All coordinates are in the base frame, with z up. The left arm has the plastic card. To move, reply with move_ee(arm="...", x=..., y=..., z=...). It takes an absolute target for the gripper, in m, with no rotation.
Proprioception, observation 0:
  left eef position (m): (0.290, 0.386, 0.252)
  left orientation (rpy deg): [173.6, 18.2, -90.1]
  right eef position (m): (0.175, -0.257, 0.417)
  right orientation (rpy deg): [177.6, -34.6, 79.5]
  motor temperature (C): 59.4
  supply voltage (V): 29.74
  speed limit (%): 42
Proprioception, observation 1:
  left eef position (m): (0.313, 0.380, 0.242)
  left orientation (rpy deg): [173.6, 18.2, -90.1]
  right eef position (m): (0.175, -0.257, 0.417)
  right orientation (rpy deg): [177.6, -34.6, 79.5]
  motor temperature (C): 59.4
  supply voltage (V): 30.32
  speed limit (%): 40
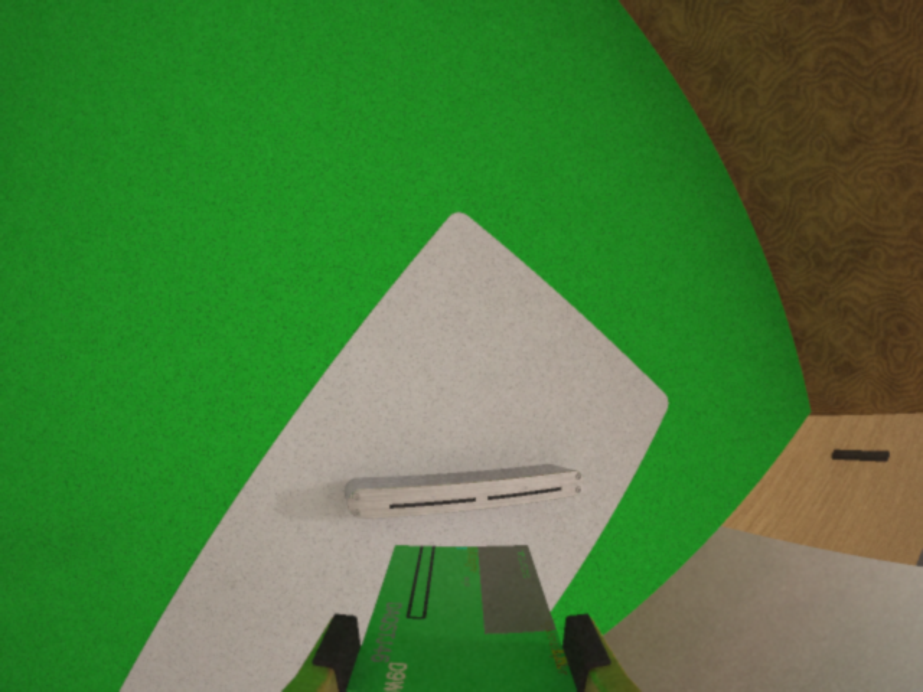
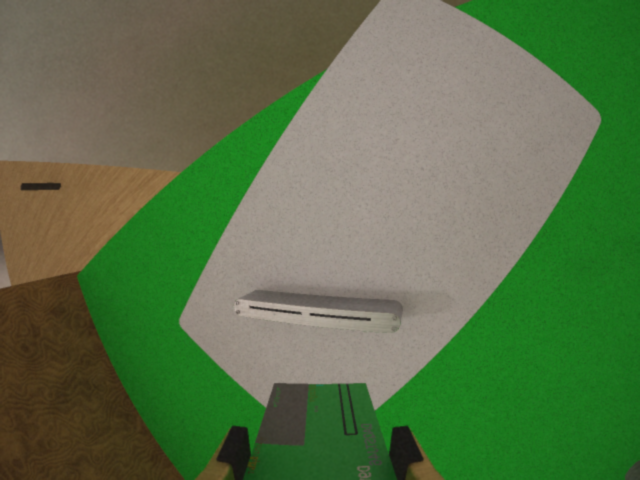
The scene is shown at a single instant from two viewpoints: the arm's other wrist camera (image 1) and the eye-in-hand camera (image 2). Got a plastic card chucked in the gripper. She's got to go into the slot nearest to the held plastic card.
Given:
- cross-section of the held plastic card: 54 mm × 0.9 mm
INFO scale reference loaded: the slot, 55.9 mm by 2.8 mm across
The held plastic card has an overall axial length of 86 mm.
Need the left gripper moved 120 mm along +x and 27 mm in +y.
move_ee(arm="left", x=0.433, y=0.407, z=0.242)

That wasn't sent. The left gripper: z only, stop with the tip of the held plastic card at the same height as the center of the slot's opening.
move_ee(arm="left", x=0.313, y=0.380, z=0.145)
